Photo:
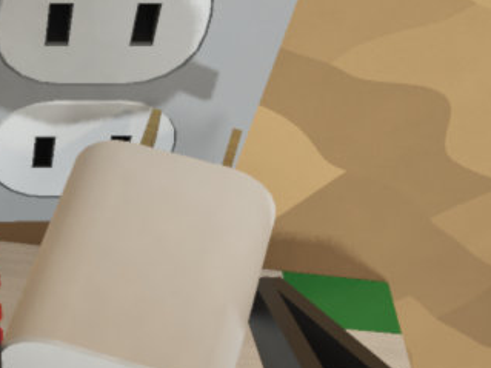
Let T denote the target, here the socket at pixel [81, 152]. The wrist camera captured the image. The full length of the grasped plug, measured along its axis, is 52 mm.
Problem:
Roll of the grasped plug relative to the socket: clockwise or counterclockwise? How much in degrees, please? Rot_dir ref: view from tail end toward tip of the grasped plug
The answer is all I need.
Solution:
Counterclockwise, 2 deg

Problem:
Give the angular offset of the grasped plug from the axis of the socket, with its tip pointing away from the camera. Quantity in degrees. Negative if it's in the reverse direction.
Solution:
8

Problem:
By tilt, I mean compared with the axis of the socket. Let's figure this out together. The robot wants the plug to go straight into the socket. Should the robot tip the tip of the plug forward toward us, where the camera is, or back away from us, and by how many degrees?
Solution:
Forward toward us, 8 degrees.

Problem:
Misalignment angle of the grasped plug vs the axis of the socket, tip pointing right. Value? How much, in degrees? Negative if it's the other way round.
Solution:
20

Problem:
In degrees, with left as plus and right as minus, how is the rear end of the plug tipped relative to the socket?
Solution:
+20°

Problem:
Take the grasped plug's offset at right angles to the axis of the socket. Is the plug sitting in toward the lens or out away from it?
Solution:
in

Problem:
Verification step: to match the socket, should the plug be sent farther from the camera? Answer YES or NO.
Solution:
YES

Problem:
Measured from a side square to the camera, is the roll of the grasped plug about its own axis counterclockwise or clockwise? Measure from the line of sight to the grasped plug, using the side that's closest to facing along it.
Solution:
Counterclockwise

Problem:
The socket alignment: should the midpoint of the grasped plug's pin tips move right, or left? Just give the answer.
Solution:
Left
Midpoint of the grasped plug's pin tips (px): (194, 131)
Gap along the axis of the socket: 6 mm
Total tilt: 22 deg
